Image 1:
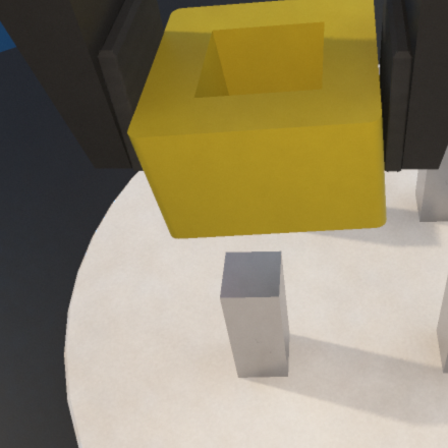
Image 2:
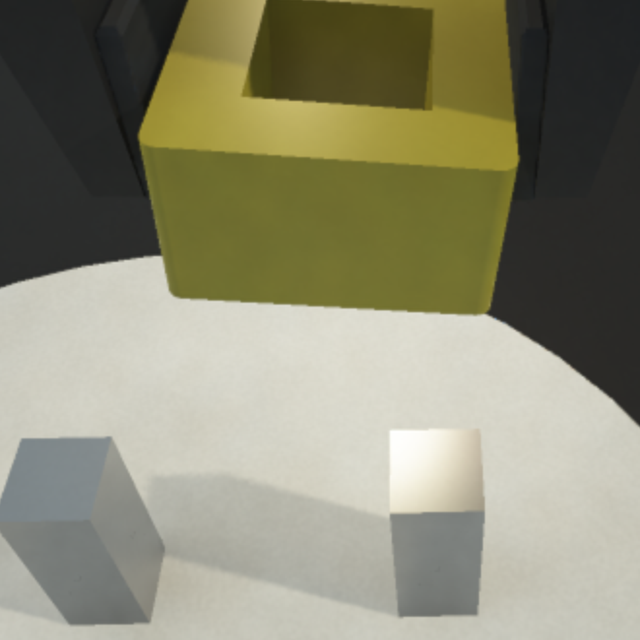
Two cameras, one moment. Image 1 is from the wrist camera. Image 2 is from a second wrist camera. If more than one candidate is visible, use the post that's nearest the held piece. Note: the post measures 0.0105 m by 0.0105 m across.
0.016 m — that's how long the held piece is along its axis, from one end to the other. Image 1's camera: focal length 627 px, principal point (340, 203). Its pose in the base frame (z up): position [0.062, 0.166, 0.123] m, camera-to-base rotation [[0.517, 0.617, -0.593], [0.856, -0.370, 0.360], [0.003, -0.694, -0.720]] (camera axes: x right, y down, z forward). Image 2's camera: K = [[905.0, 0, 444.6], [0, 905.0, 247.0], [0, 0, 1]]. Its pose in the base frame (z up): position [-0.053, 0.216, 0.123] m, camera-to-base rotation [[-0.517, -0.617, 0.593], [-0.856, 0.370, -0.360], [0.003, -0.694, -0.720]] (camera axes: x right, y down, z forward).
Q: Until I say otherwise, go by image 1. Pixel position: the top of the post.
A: (251, 273)

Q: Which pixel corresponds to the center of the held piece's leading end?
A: (283, 161)

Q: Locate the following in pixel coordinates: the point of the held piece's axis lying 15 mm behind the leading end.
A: (265, 66)

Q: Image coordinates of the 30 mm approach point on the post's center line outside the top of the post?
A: (231, 150)

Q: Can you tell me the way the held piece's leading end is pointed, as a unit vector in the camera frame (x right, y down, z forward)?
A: [0.08, 0.69, 0.72]

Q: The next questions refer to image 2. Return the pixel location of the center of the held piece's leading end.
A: (342, 199)

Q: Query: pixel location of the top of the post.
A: (436, 469)

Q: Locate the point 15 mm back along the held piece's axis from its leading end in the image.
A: (344, 63)

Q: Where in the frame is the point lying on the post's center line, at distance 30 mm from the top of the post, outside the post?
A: (435, 297)

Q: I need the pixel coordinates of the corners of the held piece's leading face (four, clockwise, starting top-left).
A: (221, 100), (481, 119), (490, 318), (165, 300)

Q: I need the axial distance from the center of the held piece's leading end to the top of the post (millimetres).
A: 34.9 mm

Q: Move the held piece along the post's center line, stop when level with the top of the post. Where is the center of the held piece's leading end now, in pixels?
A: (365, 412)

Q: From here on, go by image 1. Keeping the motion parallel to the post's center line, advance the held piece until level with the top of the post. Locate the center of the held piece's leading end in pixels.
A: (296, 309)

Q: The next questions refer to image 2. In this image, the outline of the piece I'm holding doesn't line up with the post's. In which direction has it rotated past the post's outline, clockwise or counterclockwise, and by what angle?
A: Clockwise, 2°.

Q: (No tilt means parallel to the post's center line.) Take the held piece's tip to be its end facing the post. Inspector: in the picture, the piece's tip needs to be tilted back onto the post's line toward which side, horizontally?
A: Right

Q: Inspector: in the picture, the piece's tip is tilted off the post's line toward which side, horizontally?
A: Left

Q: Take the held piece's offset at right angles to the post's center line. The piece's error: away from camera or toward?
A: Away from the camera.

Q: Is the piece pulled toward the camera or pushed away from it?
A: pushed
